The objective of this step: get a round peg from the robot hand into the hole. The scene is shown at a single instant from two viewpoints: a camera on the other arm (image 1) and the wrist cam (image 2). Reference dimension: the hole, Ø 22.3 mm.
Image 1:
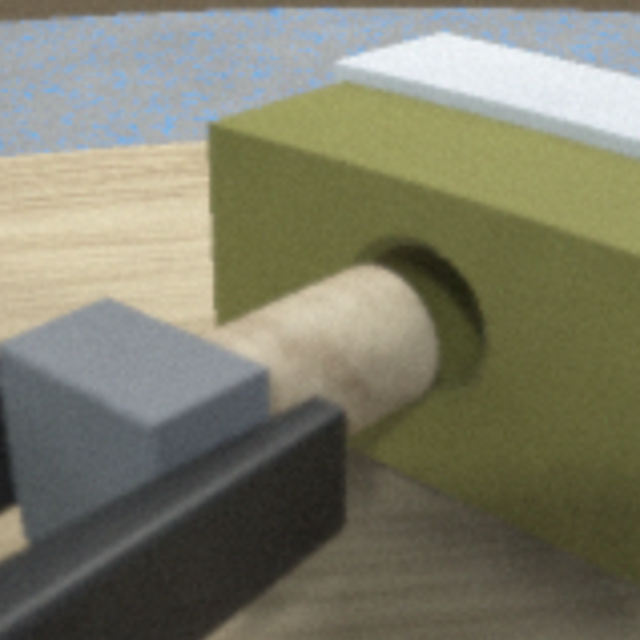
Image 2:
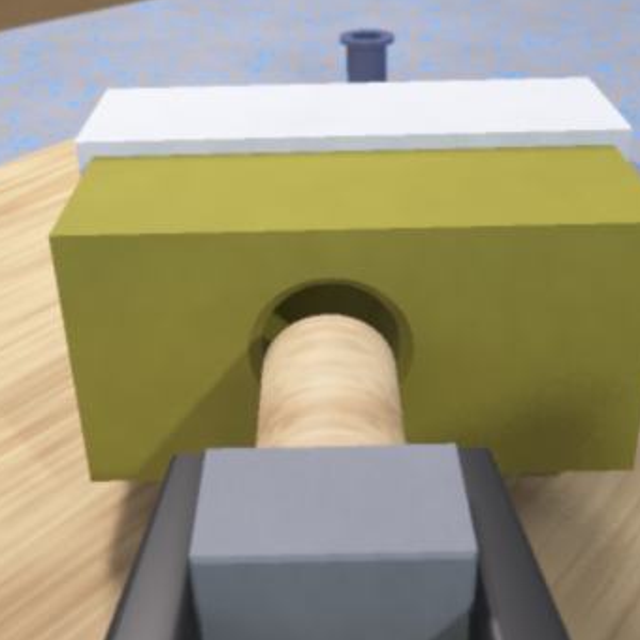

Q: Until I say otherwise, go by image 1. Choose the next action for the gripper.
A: It's lined up and straight, so slide it straight in.
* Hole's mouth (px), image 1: (413, 323)
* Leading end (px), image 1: (380, 335)
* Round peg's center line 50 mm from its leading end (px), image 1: (100, 478)
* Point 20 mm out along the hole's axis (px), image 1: (319, 372)
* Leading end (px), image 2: (329, 372)
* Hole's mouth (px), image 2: (331, 351)
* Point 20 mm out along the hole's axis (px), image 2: (333, 427)
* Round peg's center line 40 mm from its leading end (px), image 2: (333, 564)
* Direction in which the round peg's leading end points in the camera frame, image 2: [0.00, -0.47, 0.88]
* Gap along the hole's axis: 7.0 mm
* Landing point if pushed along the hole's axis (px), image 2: (328, 347)
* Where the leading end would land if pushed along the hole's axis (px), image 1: (411, 319)
